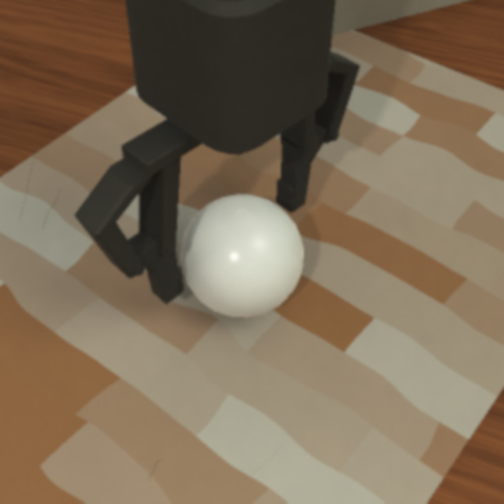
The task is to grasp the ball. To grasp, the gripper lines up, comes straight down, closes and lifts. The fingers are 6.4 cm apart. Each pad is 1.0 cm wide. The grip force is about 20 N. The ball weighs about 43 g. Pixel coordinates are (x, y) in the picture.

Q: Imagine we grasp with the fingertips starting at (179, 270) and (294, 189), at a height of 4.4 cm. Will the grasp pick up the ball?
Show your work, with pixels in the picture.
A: Way in: clear.
The fingers overlap it by 0.8 cm from their tips.
They meet a corner or a slope.
That's too steep for friction to hold.
Answer: No
